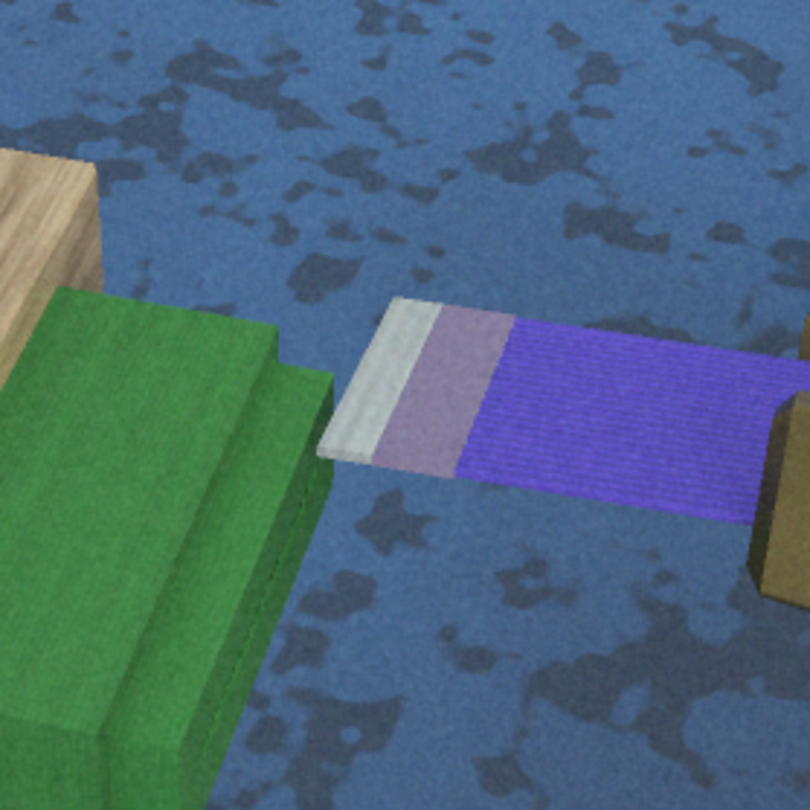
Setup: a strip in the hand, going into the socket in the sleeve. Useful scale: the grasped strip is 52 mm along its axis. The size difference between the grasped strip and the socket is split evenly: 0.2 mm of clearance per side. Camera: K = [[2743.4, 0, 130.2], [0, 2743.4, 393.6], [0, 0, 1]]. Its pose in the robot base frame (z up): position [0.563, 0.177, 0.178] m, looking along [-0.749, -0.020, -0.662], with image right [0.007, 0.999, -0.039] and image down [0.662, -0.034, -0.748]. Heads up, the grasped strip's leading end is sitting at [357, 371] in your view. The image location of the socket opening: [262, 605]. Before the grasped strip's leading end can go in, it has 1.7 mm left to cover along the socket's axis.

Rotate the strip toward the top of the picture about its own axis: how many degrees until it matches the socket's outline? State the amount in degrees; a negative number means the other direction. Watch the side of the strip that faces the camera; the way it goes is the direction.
-17
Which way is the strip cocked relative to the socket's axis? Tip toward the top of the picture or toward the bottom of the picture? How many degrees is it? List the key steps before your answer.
Tip at [357, 371]
30 mm back along its center line: [754, 434]
If it were straight, that would be at [752, 444]
The difference has a component of 10.8 px toward the top of the picture
At about 13.51 px/mm, that's 10.8 / 13.51 = 0.8 mm
Its tail end leans asin(0.8 / 30) = 2° that way, so its tip points toward the bottom of the picture
So: 2° down
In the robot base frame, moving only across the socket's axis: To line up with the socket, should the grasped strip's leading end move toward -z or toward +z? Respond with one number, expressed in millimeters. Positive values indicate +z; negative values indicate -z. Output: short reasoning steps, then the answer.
Move toward the bottom of the picture ≈ 18.5 mm, along [0.66, -0.23, -0.71]
Move further from the camera ≈ -10.4 mm, along [-0.68, 0.23, -0.70]
z: 18.5 × -0.71 + -10.4 × -0.7 = -5.9 mm
So: -5.9
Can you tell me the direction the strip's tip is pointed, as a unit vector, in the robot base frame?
[-0.28, -0.96, 0.00]
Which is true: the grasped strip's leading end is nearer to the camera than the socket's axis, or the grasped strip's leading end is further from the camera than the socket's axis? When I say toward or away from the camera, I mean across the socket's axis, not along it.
further
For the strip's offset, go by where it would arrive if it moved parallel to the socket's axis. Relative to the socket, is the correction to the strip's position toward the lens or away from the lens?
Toward the lens
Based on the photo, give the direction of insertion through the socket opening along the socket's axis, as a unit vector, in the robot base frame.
[-0.32, -0.95, 0.00]
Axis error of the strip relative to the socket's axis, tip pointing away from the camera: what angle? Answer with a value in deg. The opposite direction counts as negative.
-2
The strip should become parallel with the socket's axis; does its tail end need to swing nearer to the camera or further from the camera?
nearer
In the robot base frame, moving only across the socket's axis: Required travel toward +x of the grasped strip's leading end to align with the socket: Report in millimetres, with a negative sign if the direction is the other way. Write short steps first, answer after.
Move toward the bottom of the picture ≈ 18.5 mm, along [0.66, -0.23, -0.71]
Move further from the camera ≈ -10.4 mm, along [-0.68, 0.23, -0.70]
x: 18.5 × 0.66 + -10.4 × -0.68 = 19.3 mm
So: 19.3
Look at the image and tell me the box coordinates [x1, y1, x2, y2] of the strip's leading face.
[317, 298, 393, 453]
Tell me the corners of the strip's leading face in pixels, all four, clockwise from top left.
[393, 298], [392, 307], [317, 453], [318, 443]
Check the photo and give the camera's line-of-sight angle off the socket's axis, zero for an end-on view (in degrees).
78
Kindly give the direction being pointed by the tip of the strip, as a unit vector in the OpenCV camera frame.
[-0.96, -0.16, 0.23]
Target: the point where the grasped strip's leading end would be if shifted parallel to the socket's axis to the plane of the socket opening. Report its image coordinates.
[336, 367]
